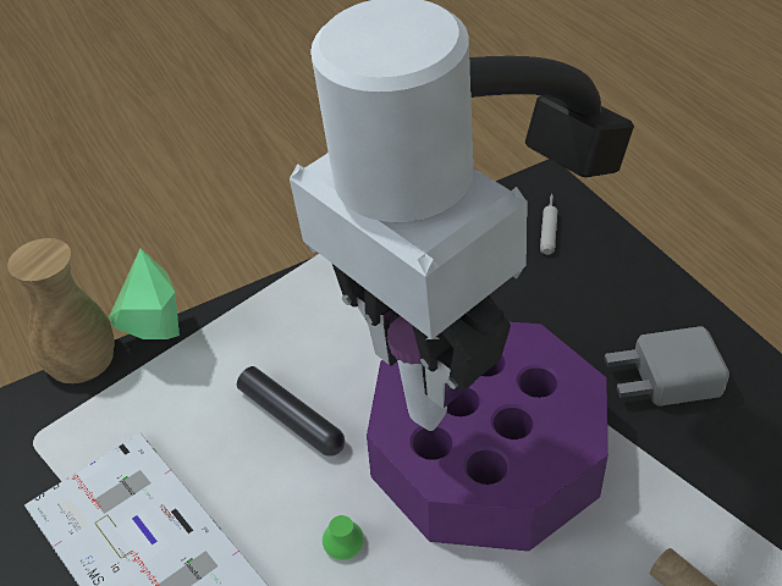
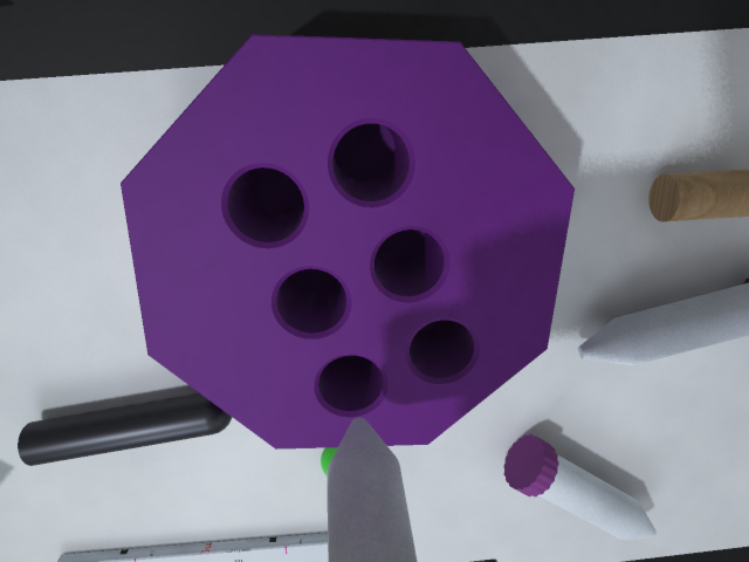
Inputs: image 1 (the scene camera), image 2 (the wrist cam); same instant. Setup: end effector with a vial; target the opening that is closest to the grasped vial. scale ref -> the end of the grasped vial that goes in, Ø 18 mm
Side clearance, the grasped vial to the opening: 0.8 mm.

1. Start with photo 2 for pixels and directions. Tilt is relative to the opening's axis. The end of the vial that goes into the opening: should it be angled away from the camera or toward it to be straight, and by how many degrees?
Away from the camera, 7°
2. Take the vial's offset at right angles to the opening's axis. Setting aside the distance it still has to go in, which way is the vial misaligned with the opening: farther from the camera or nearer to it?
Farther
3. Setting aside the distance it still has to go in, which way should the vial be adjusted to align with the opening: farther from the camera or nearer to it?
Nearer
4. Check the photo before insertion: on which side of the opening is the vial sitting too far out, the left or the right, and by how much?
The right, 1.6 mm
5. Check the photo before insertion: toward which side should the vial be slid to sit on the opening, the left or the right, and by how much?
The left, 1.6 mm
